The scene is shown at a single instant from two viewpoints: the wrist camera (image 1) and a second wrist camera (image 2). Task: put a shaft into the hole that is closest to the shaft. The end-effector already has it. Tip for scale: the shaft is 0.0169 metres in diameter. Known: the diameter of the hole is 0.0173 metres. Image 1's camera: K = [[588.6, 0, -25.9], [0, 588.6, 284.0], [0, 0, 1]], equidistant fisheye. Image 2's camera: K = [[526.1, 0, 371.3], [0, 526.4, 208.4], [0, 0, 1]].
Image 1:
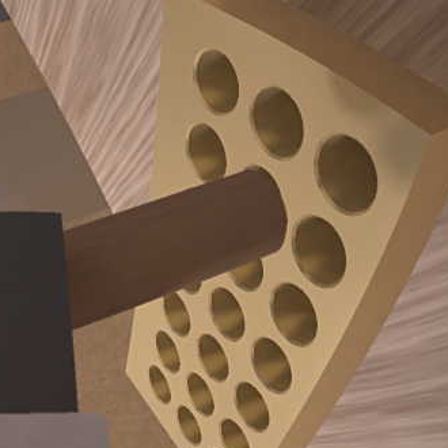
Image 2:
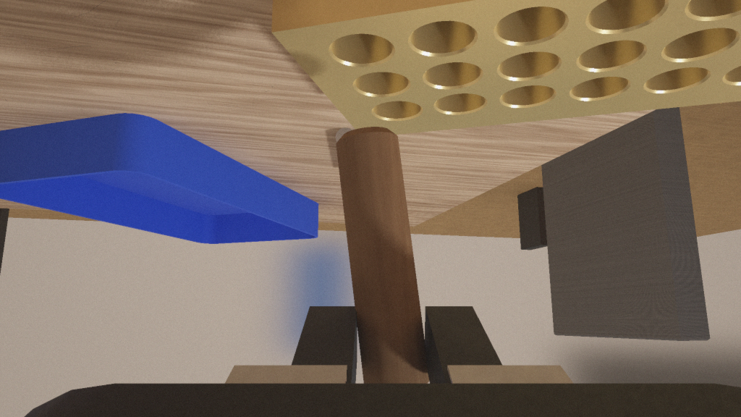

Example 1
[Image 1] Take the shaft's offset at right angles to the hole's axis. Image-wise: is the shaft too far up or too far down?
Too far down

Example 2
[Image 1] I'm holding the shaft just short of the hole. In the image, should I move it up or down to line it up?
up

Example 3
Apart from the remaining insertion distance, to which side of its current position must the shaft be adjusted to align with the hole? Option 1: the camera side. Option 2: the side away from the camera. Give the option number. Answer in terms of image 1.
1

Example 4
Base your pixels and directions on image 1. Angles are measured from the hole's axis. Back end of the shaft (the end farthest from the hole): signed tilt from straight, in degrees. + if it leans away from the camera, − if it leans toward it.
8°

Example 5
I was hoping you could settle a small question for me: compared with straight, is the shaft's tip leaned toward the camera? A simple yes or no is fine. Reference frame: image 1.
Yes
